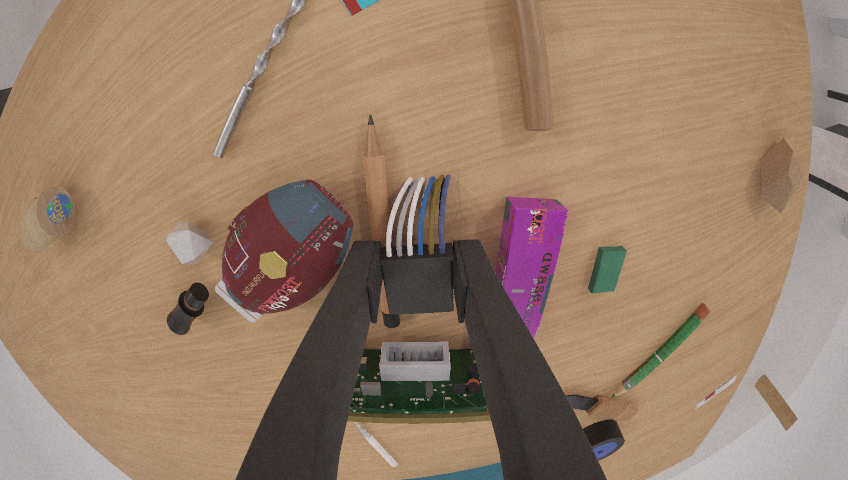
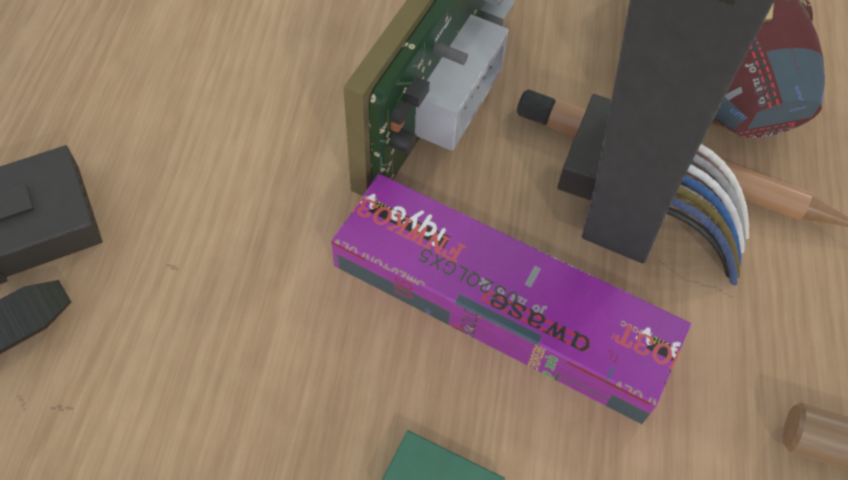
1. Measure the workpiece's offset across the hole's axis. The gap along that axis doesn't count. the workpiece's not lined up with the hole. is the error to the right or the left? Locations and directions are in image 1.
to the right

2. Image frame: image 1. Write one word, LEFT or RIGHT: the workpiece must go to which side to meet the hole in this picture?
LEFT

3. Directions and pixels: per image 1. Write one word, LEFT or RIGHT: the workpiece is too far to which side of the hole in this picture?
RIGHT

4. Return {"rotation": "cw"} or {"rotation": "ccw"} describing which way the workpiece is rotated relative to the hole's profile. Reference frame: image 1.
{"rotation": "cw"}

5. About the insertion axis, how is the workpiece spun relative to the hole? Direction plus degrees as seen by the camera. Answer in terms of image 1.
CW 2°

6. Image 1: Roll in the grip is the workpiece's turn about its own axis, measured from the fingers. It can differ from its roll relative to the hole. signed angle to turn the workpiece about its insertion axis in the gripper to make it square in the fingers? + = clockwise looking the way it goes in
-2°

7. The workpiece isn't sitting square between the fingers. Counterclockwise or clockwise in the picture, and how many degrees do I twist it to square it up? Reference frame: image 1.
Counterclockwise, 2°

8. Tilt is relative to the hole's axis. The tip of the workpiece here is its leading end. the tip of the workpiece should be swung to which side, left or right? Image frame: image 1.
left
